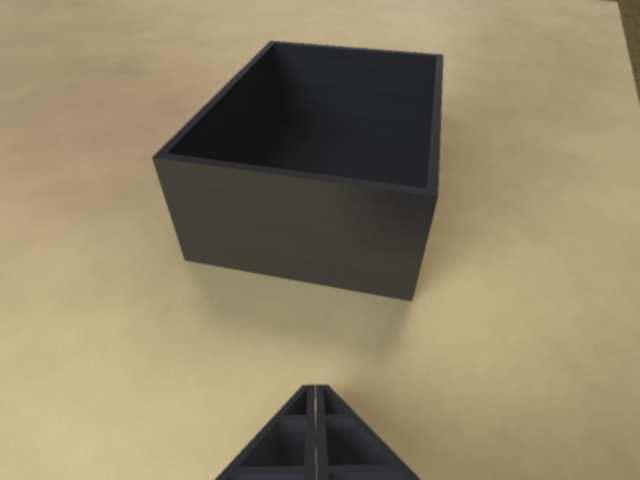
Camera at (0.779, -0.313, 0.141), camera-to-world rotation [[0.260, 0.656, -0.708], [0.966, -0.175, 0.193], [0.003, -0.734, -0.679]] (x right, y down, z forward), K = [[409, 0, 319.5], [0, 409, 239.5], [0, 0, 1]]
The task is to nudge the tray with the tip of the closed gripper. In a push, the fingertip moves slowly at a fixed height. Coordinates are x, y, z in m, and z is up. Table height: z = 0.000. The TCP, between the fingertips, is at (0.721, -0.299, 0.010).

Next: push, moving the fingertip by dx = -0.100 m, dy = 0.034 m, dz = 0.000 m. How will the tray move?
It slides along with almost no turn.

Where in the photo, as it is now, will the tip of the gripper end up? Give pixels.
(329, 207)

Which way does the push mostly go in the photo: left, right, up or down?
up

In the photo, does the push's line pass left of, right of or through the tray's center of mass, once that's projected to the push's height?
Through it
